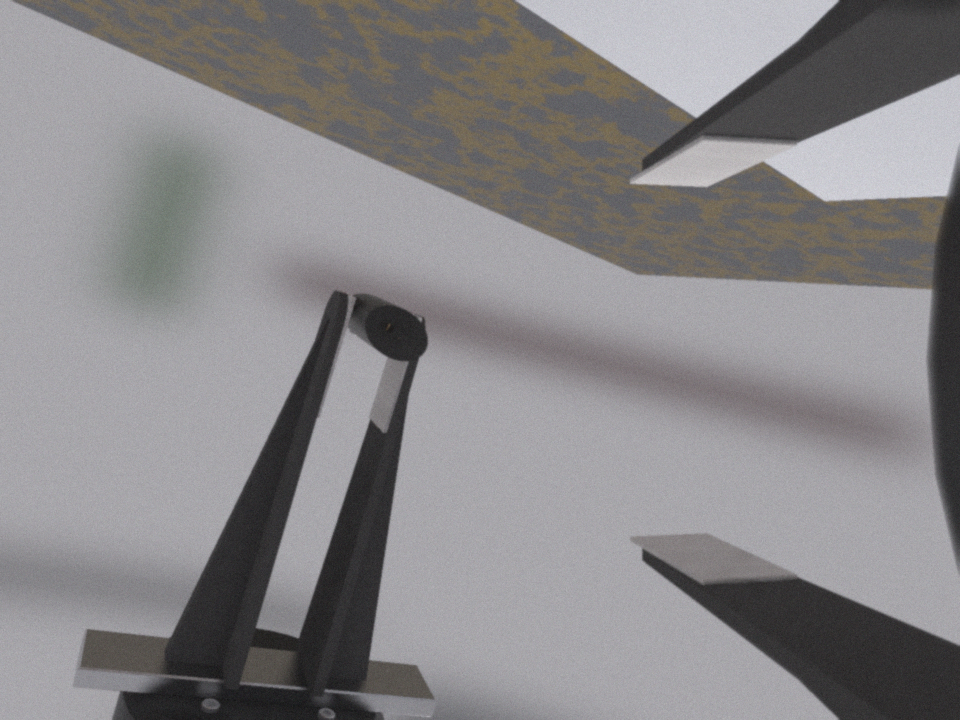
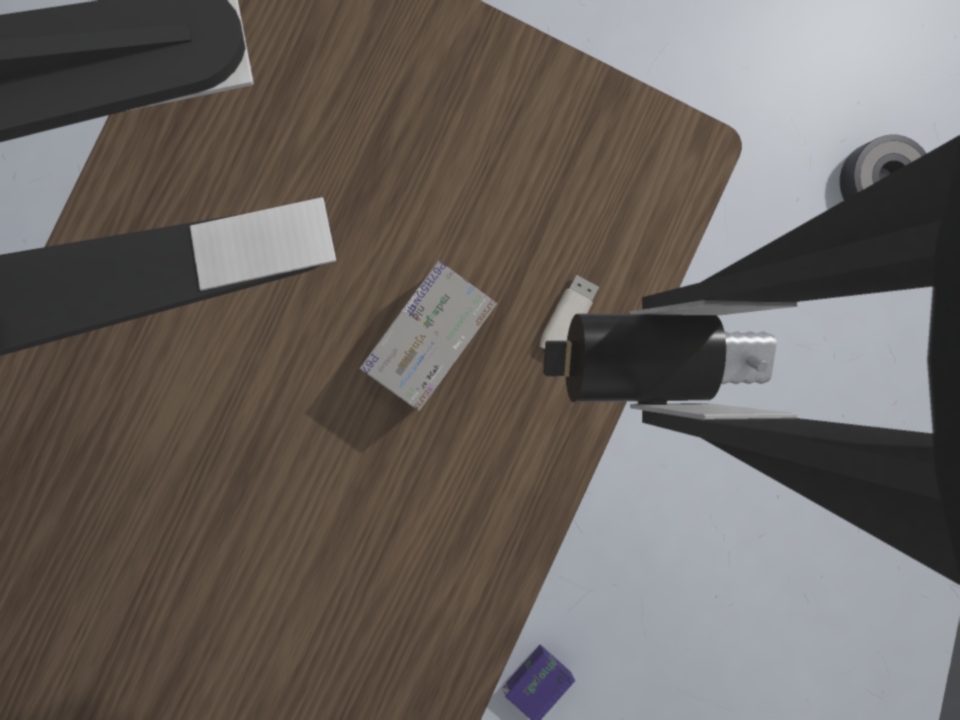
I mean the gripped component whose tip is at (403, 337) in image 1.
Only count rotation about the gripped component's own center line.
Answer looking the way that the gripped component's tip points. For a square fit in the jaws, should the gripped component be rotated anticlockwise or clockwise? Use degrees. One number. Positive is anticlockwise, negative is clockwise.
-16
